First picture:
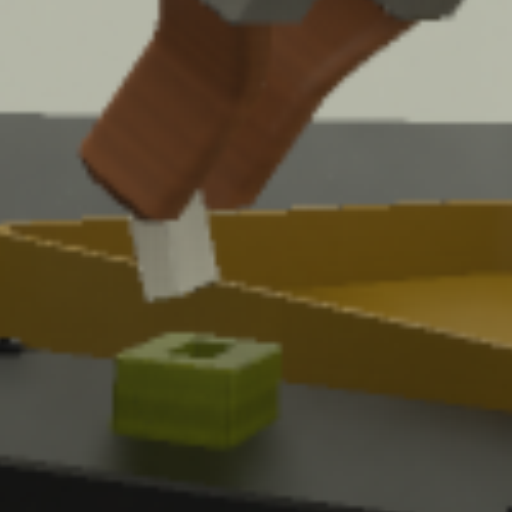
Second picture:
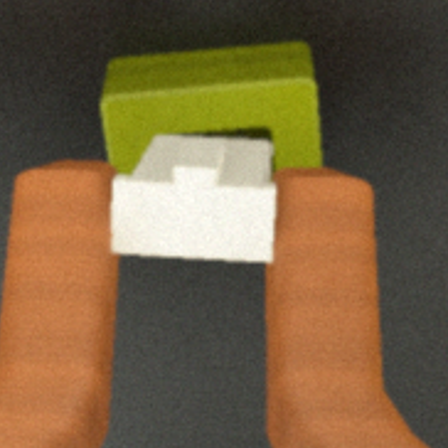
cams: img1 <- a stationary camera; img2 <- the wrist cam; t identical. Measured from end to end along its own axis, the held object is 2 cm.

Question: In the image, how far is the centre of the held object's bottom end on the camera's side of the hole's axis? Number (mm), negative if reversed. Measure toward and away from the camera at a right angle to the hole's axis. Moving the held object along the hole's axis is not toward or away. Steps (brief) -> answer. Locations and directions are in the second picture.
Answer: The second picture: tip at (212, 164), hole at (215, 157)
The first picture: tip at (183, 291), hole at (201, 349)
Let g be the gap along the axis, d the offset away from the second picture's camera, and s the offset to the right in the second picture
s ≈ -0.3 mm
In the second picture it looks 0.6 mm out along the axis: 0.46 g + 0.89 d = 0.6
In the first picture it looks 6.6 mm out along the axis: 0.98 g - 0.07 d + 0.16 s = 6.6
Solving: g = 6.6 mm, d = -2.7 mm
Answer: +2.7
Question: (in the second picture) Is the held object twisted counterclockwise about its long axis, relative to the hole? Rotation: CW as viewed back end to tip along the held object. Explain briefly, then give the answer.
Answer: Across its tip, its midline runs from (153, 161) to (270, 167)
Matched to the hole, that would run from (153, 168) to (270, 160)
So it's rolled about 8° clockwise
Answer: no
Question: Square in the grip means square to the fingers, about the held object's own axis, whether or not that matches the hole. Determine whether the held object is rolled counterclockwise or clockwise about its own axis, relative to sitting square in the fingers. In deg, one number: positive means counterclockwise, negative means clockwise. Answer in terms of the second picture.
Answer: -1
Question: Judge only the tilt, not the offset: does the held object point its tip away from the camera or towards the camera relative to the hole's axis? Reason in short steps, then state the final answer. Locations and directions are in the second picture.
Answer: Tip at (212, 164)
10 mm back along its center line: (203, 190)
If it were straight, that would be at (211, 221)
The difference has a component of 28.5 px towards the camera
At about 10.59 px/mm, that's 28.5 / 10.59 = 2.7 mm
Its back end leans asin(2.7 / 10) = 16° that way, so its tip points away from the camera
Answer: away
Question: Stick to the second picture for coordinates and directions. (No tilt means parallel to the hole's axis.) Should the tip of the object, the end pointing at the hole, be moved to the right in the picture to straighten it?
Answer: No
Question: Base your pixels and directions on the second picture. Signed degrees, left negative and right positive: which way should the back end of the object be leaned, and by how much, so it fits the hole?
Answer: +4°
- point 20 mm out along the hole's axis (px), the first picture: (213, 180)
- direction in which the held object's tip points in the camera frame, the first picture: [0.21, 0.98, -0.07]
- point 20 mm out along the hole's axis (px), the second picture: (215, 272)
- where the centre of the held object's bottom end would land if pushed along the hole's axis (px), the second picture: (212, 131)
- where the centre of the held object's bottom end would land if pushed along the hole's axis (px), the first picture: (179, 346)
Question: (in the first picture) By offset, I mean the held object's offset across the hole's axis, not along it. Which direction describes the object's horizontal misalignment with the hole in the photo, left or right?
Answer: Left
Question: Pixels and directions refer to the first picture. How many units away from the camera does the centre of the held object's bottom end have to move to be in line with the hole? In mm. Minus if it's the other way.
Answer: -0.9
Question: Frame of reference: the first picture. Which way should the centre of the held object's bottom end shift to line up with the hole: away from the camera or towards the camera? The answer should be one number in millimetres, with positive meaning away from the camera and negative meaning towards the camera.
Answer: -0.9
